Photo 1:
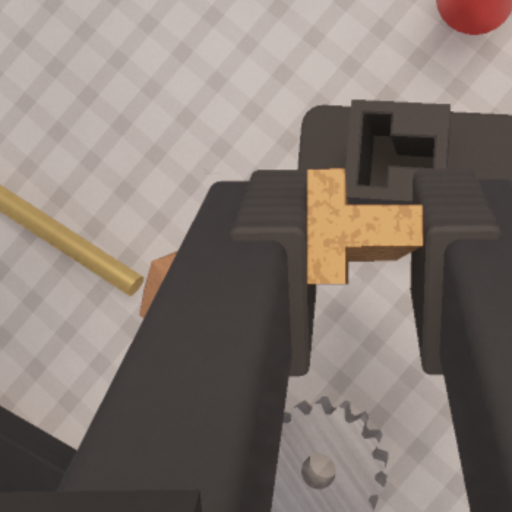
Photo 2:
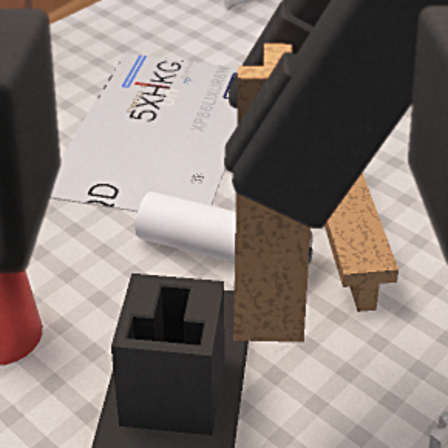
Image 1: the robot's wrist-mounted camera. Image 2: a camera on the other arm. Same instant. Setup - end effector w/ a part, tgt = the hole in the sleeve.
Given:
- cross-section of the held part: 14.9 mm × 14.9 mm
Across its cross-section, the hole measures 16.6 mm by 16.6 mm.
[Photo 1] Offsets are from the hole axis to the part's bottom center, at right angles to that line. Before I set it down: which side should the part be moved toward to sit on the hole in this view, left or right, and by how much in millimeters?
Right, 7 millimeters
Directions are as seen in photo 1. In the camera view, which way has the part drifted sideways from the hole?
To the left
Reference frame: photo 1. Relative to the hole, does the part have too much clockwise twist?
No.
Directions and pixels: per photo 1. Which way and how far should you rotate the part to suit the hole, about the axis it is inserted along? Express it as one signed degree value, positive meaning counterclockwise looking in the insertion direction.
-5°
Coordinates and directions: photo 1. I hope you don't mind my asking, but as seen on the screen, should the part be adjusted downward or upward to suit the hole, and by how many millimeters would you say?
Upward, 23 mm
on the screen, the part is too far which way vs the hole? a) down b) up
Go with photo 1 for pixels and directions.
a
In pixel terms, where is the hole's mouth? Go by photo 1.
[396, 150]
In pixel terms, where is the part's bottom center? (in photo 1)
[360, 249]
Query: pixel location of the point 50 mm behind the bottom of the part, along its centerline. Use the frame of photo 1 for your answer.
[363, 232]
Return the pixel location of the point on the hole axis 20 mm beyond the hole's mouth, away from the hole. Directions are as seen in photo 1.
[390, 132]
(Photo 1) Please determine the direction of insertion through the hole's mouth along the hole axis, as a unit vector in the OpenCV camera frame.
[0.11, 0.09, 0.99]
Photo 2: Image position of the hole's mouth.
[169, 312]
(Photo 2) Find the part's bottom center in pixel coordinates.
[268, 317]
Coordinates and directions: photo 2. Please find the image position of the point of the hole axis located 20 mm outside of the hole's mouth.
[166, 248]
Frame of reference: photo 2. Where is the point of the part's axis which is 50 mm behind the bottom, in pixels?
[275, 118]
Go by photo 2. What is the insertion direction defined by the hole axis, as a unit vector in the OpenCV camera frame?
[-0.01, 0.83, 0.56]
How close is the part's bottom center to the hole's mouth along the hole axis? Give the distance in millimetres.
7 mm
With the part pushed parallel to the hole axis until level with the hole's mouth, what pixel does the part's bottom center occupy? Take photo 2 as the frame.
[267, 340]
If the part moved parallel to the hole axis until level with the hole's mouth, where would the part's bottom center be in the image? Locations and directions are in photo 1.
[364, 250]
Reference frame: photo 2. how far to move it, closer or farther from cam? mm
farther, 9 mm
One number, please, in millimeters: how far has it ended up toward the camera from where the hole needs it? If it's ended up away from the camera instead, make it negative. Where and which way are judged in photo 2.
+9 mm
